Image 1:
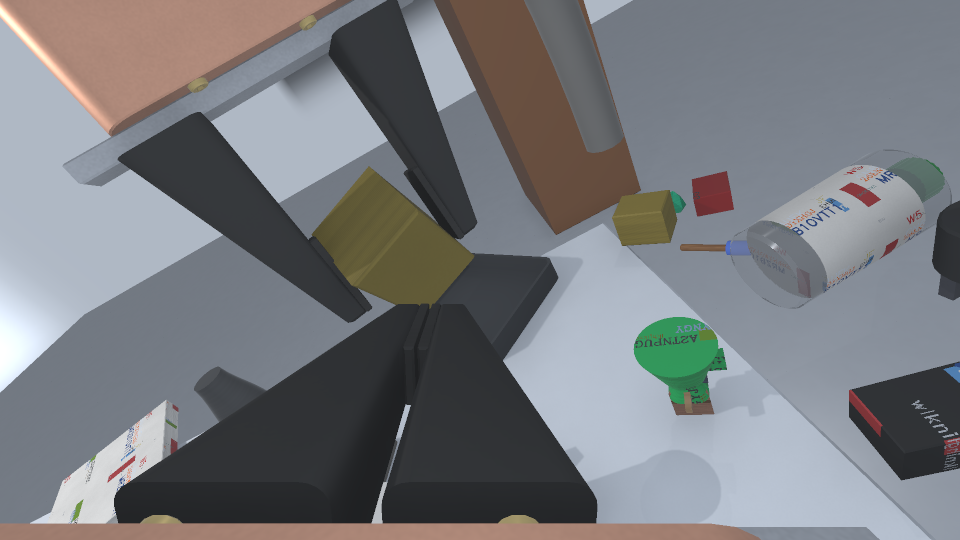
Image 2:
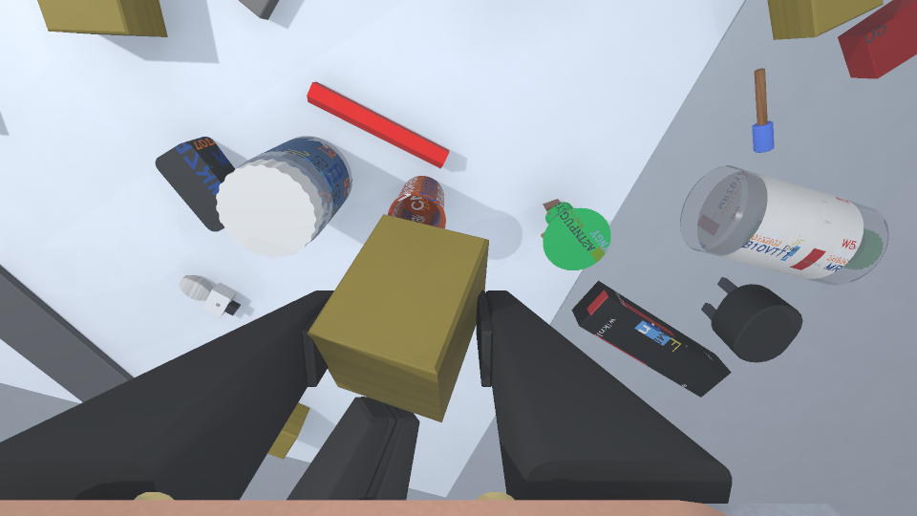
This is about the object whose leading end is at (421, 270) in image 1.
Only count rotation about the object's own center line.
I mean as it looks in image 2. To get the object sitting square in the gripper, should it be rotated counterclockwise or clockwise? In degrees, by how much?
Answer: 18° counterclockwise
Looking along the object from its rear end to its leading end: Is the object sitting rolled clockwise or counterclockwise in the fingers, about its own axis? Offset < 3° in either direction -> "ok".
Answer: Clockwise
